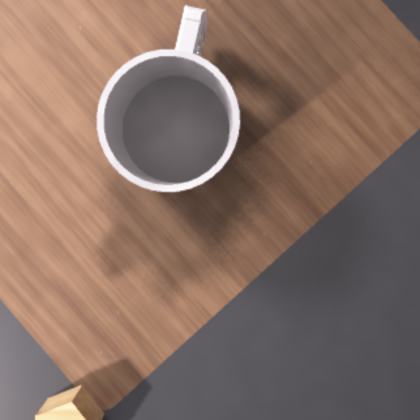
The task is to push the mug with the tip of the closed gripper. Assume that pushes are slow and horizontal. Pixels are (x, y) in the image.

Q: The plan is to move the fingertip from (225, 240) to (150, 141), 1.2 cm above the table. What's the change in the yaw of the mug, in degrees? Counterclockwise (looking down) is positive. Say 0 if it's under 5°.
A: -40
